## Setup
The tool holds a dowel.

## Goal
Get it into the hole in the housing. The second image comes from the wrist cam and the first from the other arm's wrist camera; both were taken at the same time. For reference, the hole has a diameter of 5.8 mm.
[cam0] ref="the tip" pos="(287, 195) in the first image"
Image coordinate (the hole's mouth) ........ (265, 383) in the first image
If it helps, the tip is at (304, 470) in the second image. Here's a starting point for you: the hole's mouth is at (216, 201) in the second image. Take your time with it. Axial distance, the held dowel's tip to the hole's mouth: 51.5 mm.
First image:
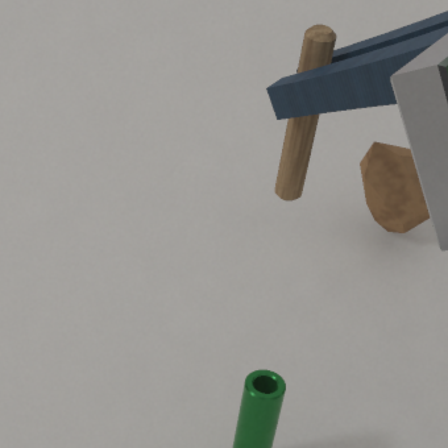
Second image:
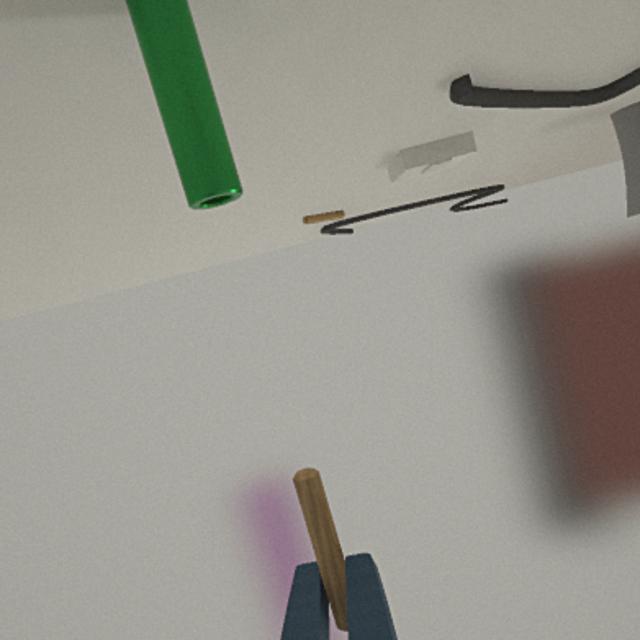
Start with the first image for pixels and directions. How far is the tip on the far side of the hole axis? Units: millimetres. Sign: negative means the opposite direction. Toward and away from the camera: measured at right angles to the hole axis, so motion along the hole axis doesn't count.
1
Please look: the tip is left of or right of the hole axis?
left
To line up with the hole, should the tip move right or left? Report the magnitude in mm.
right, 3 mm
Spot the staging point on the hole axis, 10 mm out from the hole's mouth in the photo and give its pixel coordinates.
(271, 353)
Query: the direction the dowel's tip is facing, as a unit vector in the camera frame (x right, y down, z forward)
[-0.06, 0.69, 0.72]
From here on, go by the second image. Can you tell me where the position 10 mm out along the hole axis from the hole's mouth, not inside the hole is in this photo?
(233, 258)
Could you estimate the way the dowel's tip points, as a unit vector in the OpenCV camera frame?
[-0.27, -0.95, -0.14]
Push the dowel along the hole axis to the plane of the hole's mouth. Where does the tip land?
(225, 203)
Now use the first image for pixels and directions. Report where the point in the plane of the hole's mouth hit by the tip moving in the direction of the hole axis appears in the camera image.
(252, 376)
